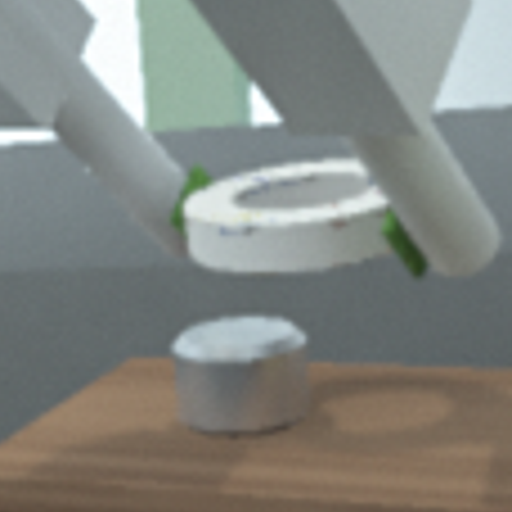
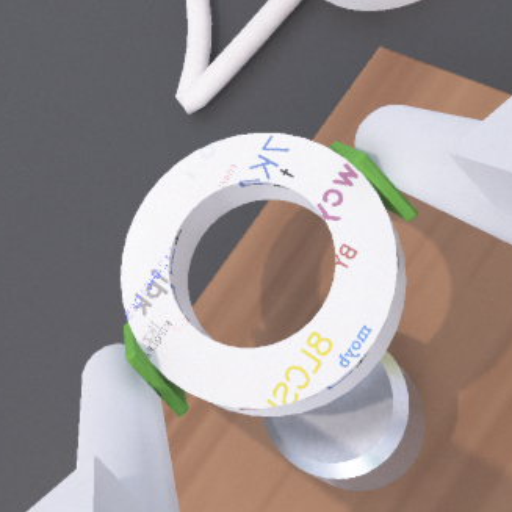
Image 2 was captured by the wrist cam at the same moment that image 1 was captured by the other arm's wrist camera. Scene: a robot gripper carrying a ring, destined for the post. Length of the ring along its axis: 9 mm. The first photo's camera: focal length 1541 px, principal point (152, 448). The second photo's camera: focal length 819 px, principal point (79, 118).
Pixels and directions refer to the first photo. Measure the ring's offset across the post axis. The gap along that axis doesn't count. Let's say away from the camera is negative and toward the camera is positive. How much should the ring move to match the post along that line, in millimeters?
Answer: +10 mm
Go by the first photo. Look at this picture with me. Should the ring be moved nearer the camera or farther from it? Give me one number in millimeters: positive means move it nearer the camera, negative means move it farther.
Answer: +10 mm
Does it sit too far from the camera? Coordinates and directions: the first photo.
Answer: Yes.
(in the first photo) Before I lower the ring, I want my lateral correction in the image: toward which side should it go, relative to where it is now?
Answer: The left.
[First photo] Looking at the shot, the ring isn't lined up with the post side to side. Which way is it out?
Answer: Right
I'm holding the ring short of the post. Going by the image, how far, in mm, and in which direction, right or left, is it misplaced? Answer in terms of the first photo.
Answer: 14 mm, right
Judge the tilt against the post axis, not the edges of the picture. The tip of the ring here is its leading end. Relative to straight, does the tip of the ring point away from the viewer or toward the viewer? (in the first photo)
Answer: away
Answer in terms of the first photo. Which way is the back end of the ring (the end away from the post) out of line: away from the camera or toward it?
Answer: Toward it
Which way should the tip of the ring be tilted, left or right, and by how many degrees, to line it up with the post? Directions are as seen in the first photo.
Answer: Left, 3.1 degrees
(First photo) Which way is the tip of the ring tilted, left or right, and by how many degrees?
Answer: Right, 3.1 degrees
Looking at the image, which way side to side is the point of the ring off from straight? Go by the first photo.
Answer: Right
